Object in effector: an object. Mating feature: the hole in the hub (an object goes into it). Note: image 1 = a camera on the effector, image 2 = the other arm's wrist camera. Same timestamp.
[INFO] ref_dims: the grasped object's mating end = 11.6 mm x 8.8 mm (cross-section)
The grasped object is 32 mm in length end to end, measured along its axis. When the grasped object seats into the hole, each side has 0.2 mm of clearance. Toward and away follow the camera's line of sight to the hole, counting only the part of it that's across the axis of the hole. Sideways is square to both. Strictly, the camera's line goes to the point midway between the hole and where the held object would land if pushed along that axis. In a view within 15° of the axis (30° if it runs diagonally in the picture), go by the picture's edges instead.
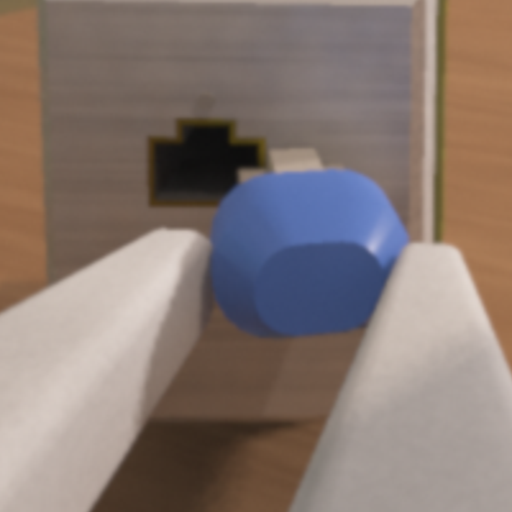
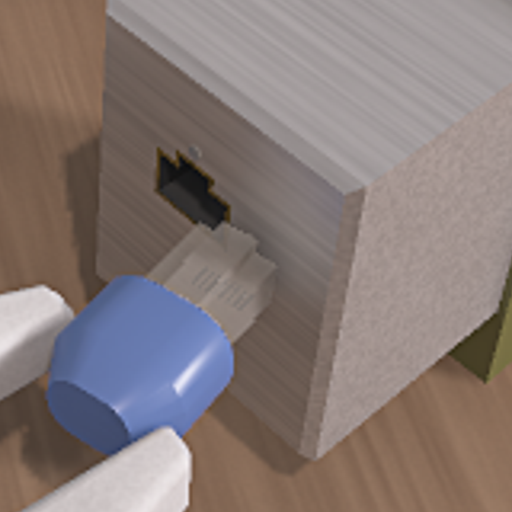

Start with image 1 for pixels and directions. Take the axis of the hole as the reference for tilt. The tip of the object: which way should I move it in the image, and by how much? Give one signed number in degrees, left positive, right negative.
-9°
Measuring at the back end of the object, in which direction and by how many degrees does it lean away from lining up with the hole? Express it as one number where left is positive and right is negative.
-9°
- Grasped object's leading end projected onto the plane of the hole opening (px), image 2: [245, 254]
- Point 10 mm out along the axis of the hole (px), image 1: [187, 203]
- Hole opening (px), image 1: [207, 171]
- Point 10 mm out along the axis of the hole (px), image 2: [134, 236]
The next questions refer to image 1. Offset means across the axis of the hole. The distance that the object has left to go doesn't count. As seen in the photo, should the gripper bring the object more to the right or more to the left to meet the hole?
It should bring it more to the left.
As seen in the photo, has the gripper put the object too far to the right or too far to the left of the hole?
It has put it too far to the right.
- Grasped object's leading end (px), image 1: [291, 195]
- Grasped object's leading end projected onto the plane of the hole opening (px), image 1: [293, 190]
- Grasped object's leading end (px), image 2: [235, 261]
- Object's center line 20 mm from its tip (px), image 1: [307, 247]
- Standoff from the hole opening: 1.7 mm
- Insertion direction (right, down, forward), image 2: [0.74, -0.42, 0.53]
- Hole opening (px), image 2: [191, 198]
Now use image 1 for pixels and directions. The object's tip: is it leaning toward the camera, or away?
away
